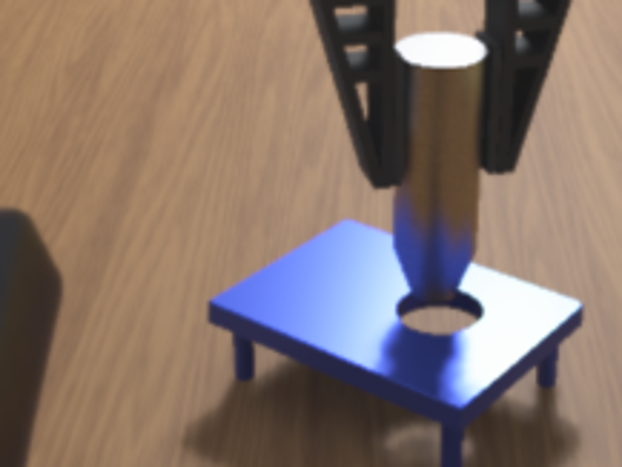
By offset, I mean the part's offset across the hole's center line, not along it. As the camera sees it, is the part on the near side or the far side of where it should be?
the far side
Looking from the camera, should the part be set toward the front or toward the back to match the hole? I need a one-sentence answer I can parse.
It should be set toward the front.
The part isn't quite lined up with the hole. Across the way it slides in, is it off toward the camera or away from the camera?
away
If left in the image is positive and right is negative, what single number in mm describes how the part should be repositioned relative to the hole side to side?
-2 mm
